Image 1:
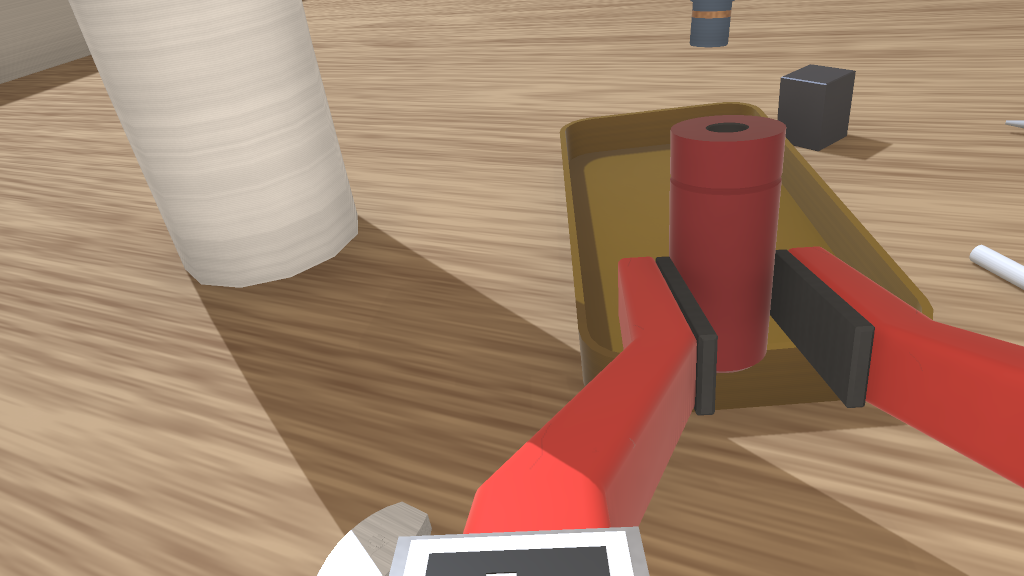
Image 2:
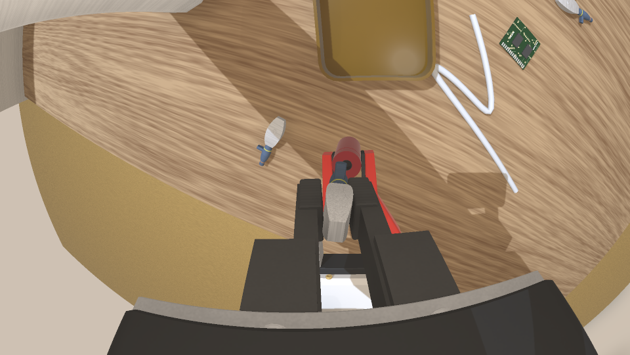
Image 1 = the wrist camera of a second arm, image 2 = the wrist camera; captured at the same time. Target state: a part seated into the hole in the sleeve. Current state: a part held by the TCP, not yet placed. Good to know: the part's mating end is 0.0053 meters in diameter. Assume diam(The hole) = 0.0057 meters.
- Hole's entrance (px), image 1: [727, 127]
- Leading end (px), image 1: [708, 45]
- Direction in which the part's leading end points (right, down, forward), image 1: [0.03, 0.90, 0.44]
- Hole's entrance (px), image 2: [346, 165]
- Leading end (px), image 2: [339, 172]
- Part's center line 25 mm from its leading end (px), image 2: [338, 192]
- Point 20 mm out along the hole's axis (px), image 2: [344, 178]
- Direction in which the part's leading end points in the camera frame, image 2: [0.09, -0.36, 0.93]
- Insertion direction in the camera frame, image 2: [0.14, -0.36, 0.92]
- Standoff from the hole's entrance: 11.9 mm
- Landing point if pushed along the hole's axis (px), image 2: [340, 164]
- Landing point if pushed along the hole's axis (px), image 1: [705, 128]

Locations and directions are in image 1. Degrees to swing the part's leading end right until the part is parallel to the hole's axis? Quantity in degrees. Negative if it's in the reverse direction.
3

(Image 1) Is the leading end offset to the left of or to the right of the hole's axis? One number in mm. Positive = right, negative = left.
-3.1

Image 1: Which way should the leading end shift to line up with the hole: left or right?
Right

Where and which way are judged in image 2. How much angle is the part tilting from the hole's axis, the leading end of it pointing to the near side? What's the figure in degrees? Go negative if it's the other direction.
-1
